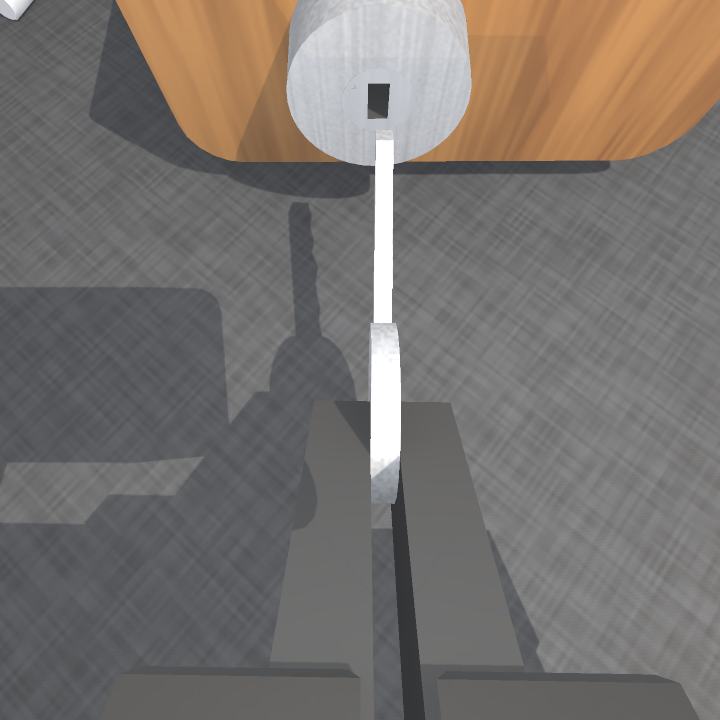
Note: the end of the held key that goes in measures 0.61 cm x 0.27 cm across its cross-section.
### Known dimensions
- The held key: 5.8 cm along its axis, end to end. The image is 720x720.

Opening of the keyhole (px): [378, 101]
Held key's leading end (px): [383, 133]
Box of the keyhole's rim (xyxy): [367, 83, 390, 118]
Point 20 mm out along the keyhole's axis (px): [380, 205]
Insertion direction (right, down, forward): [0.00, -0.96, 0.28]
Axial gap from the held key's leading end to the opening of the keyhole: 6.4 mm
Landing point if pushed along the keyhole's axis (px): [383, 102]
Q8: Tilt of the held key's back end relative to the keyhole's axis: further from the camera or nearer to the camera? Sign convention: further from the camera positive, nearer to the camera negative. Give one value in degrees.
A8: 12
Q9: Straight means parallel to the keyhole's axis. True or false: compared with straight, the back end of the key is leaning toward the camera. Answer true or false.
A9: false
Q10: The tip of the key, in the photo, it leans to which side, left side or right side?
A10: right
